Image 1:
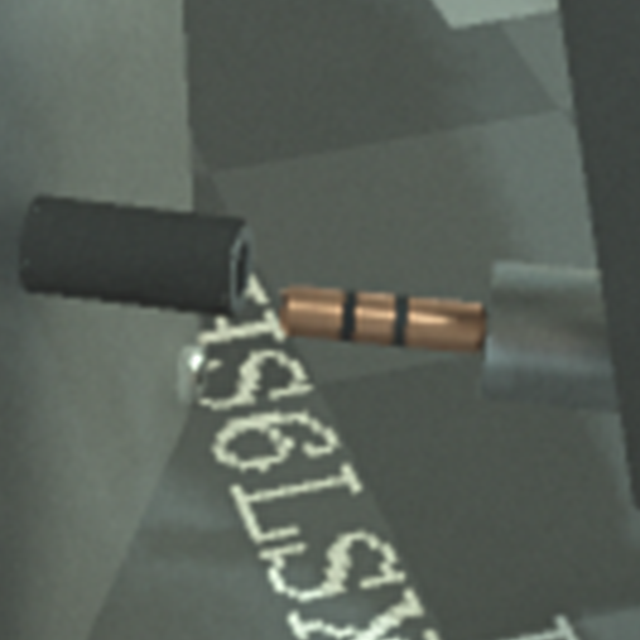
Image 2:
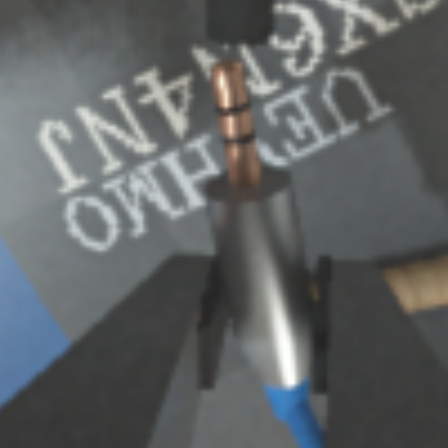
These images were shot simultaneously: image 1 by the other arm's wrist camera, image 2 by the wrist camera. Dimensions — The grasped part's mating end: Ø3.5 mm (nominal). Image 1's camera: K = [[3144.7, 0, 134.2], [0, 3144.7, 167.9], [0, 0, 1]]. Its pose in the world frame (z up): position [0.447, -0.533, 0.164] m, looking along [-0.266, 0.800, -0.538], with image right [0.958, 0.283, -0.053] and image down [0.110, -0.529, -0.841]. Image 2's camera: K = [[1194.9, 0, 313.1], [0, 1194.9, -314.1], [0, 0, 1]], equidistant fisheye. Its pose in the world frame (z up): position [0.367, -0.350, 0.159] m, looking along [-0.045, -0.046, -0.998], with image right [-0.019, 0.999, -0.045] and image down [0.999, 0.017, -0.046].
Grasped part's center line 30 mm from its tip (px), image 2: (271, 308)
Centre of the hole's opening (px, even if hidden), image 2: (239, 39)
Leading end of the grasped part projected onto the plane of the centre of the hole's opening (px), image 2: (225, 34)
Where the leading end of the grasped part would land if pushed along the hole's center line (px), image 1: (236, 304)
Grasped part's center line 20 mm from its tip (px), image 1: (574, 338)
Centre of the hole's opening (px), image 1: (241, 268)
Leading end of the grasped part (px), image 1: (280, 309)
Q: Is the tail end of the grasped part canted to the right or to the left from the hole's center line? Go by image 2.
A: Right
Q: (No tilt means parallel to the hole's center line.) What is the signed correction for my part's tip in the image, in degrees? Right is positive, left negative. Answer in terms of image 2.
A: 10°
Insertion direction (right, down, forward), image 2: [0.02, -1.00, 0.04]
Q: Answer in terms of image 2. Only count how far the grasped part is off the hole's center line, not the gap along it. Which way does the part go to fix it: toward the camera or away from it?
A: Toward the camera, 2 mm.
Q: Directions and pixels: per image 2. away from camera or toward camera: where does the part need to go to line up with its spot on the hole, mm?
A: toward camera, 2 mm
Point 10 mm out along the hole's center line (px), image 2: (239, 131)
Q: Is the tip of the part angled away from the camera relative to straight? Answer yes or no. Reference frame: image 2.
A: no
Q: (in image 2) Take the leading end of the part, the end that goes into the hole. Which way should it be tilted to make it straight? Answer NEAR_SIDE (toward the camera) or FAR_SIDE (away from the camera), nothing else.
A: FAR_SIDE
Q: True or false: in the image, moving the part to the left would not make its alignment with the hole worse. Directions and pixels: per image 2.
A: False
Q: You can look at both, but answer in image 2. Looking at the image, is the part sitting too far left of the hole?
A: Yes
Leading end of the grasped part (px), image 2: (225, 63)
